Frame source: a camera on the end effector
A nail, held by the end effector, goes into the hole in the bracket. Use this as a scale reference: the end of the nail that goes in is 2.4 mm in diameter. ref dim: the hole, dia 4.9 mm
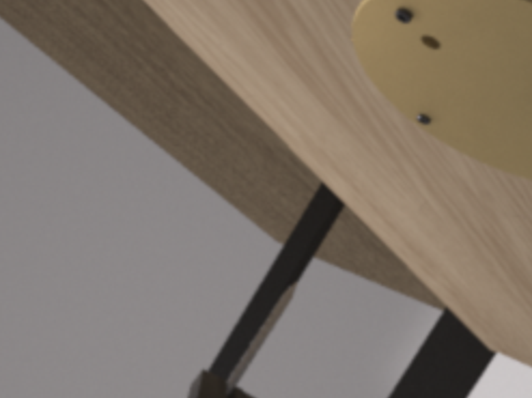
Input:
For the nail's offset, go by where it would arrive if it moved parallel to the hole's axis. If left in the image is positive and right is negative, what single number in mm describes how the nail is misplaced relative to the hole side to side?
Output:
-2.5 mm
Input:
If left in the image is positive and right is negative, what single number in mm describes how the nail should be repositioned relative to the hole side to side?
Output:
+2.5 mm
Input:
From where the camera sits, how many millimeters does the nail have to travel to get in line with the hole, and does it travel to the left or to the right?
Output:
2.5 mm, to the left
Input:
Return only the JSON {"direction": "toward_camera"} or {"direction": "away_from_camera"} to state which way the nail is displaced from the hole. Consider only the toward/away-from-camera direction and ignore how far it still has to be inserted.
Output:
{"direction": "toward_camera"}
